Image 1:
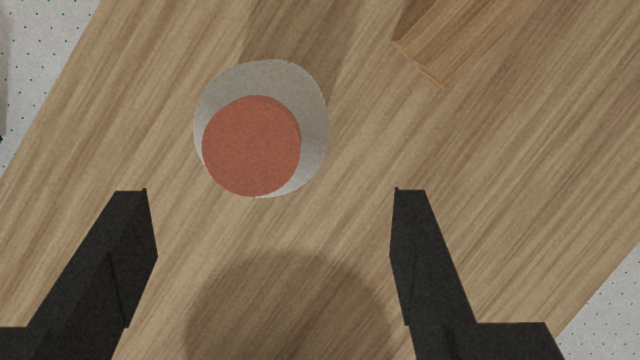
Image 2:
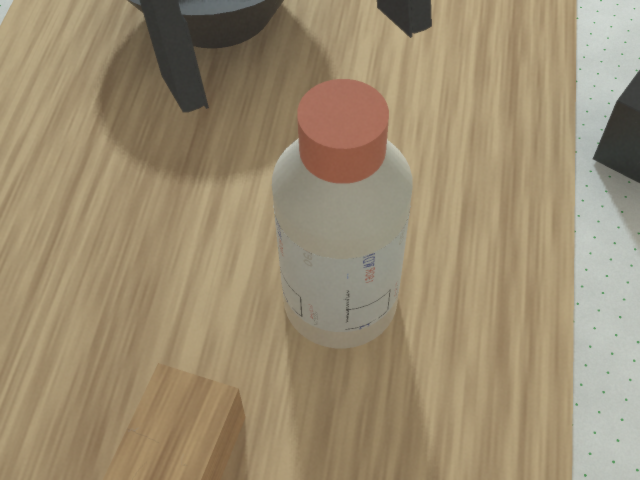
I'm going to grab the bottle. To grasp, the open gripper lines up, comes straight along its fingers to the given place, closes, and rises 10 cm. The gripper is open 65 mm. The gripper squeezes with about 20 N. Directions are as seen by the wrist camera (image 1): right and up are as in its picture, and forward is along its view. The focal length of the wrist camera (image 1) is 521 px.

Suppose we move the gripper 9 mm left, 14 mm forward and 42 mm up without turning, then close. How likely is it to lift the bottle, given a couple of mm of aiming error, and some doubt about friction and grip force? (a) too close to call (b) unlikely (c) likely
a

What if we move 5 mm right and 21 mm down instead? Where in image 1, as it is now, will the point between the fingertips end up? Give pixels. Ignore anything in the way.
(291, 299)
